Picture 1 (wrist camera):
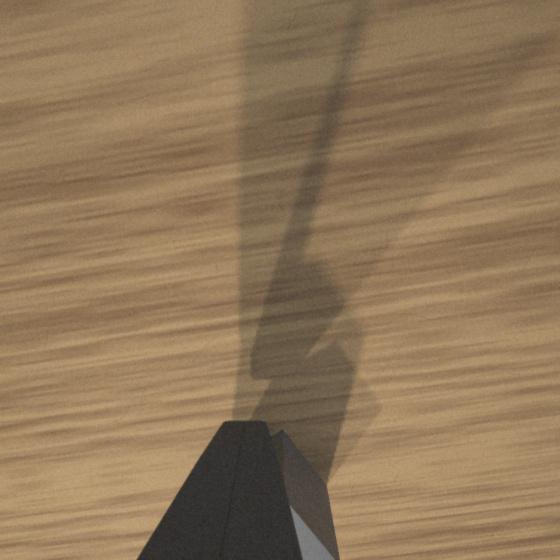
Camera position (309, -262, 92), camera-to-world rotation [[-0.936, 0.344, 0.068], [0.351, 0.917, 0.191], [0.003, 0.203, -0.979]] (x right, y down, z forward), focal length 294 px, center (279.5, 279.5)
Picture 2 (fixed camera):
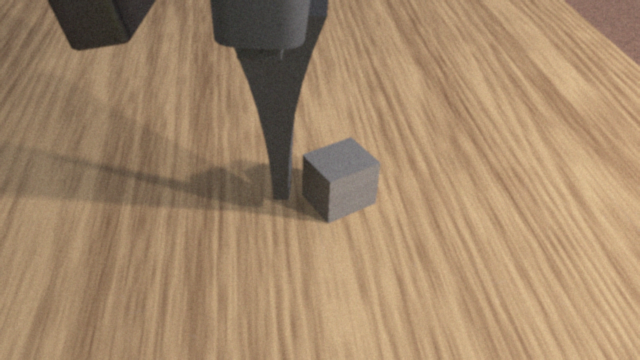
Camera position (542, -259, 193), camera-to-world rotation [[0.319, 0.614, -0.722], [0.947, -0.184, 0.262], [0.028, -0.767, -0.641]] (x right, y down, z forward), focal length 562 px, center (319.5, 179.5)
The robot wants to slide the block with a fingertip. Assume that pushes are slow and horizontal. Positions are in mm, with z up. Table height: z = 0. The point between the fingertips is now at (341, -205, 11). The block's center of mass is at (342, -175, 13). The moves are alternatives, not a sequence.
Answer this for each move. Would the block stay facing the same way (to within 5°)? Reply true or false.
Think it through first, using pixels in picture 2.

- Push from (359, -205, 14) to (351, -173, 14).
Center of mass: (339, 179)
Path: (293, 211) to (351, 188)
Looking along the push, its line passes 9 mm right of the center of mass.
Pushing on the right turns it counterclockwise.
Answer: false

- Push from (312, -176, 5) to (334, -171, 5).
Center of mass: (339, 179)
Path: (319, 158) to (341, 180)
Looking along the push, its line passes 6 mm left of the center of mass.
Pushing on the left turns it clockwise.
Answer: false

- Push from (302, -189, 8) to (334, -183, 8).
Center of mass: (339, 179)
Path: (291, 147) to (321, 180)
Looking along the push, its line passes 5 mm right of the center of mass.
Pushing on the right turns it counterclockwise.
Answer: false
